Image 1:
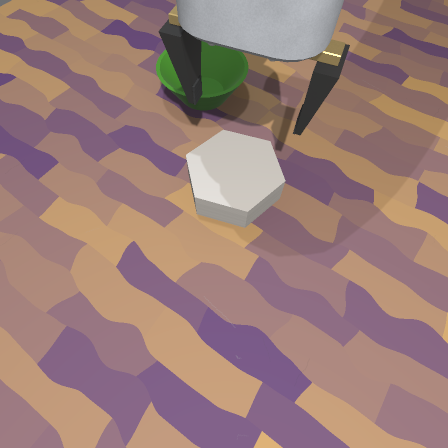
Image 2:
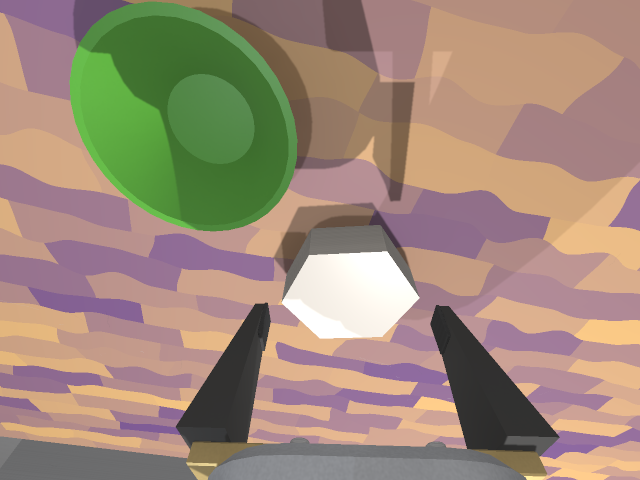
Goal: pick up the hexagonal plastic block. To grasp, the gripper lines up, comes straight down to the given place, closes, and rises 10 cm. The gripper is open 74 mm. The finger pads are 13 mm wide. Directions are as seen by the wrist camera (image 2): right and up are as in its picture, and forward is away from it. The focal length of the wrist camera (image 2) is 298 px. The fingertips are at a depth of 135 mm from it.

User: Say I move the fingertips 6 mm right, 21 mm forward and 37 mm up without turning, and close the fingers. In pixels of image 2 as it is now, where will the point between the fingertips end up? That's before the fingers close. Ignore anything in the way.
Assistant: [358, 232]

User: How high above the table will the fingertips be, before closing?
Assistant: 18 mm

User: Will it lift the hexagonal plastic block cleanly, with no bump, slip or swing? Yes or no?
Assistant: No
